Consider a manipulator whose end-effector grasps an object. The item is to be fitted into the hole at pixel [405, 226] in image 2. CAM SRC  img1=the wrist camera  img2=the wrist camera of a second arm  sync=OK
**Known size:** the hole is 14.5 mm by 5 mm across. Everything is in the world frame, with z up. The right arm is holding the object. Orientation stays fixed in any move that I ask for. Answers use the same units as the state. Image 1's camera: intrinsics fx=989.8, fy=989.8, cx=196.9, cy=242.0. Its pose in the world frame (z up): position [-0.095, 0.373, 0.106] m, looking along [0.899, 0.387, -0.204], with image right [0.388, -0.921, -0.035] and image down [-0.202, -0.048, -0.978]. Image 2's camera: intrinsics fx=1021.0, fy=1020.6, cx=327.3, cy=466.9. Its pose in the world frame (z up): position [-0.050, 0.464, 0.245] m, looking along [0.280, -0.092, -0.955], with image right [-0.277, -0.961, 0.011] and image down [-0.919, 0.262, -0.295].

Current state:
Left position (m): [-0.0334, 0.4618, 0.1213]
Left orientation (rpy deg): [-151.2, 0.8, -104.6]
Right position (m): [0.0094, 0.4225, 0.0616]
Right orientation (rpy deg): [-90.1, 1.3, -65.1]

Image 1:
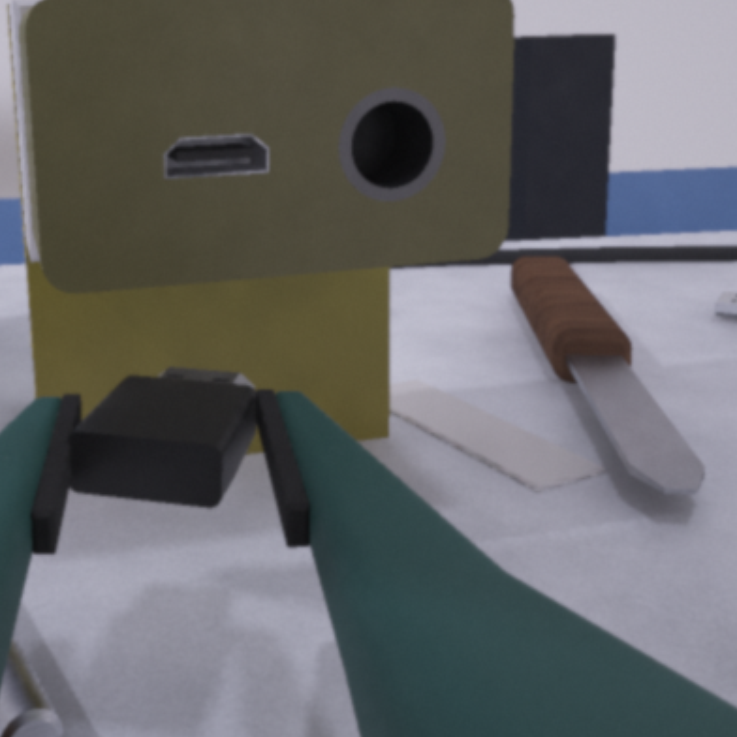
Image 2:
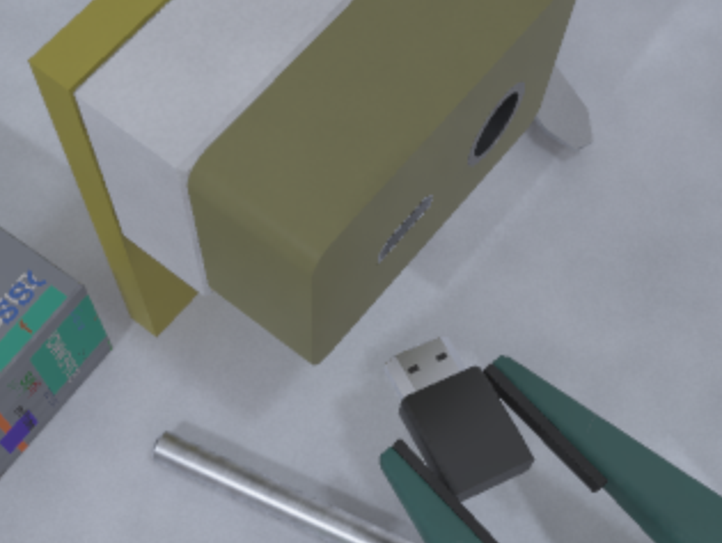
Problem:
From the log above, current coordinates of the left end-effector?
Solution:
[-0.0334, 0.4618, 0.1213]

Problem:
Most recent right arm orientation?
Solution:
[-90.1, 1.3, -65.1]
